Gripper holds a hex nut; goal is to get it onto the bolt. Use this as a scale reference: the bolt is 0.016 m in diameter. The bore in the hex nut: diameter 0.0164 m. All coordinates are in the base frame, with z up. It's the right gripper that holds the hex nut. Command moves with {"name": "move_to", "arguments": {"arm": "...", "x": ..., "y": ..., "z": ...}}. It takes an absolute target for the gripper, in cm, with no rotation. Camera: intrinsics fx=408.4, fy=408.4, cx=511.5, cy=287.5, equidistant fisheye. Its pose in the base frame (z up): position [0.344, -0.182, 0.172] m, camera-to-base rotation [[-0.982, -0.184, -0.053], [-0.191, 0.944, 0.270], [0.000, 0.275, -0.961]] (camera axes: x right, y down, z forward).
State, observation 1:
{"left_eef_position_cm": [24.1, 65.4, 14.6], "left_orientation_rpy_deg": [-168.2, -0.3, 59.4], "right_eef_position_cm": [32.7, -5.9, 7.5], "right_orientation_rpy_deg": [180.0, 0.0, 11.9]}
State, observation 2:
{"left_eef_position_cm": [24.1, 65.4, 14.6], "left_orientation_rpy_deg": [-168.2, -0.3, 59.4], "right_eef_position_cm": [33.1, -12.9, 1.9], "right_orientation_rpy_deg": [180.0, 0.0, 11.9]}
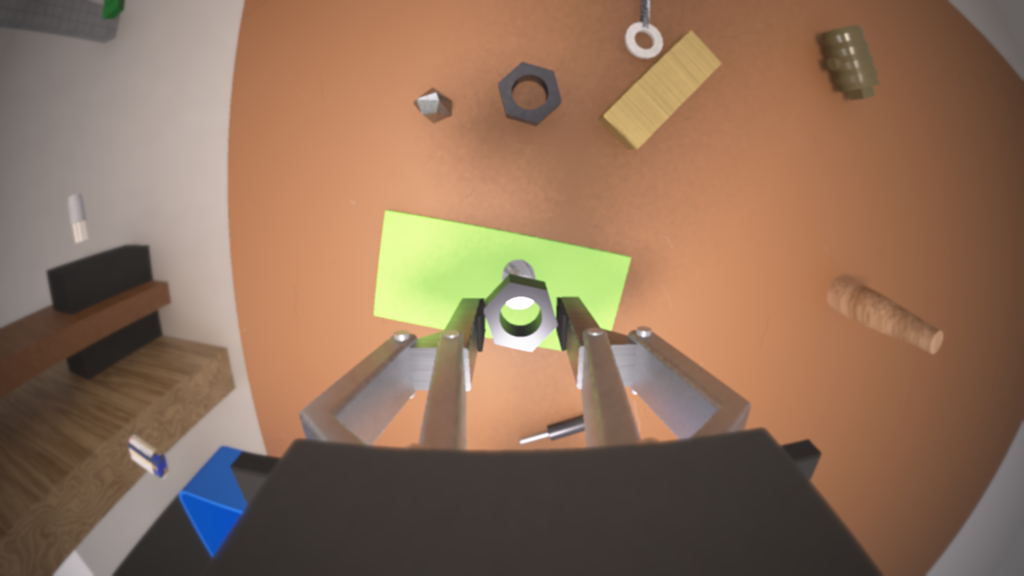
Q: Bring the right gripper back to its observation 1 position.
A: {"name": "move_to", "arguments": {"arm": "right", "x": 32.7, "y": -5.9, "z": 7.5}}

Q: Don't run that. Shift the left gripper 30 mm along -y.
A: {"name": "move_to", "arguments": {"arm": "left", "x": 24.1, "y": 62.4, "z": 14.6}}
